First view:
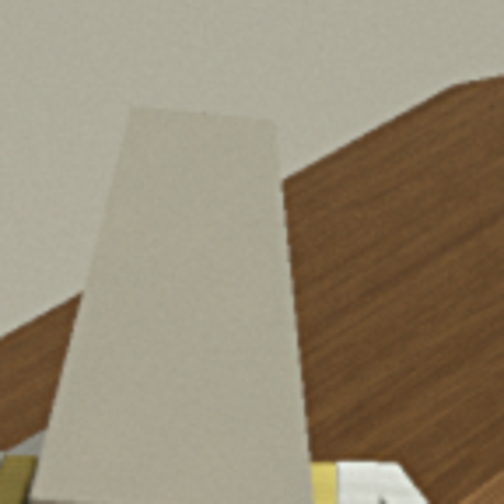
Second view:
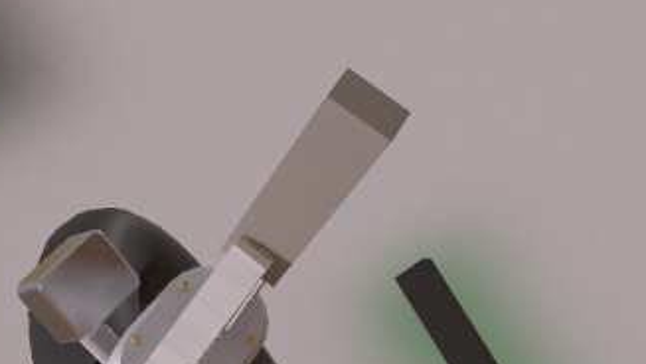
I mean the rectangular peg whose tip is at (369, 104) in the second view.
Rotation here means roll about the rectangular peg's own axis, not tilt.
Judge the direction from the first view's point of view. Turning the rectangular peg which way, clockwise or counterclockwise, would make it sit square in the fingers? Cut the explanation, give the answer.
Counterclockwise
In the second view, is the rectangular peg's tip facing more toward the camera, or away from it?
Toward
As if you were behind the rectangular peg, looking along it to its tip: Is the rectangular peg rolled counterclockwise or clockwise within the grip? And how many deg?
5° clockwise
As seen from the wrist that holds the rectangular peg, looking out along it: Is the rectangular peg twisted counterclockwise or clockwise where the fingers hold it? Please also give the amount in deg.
5° clockwise
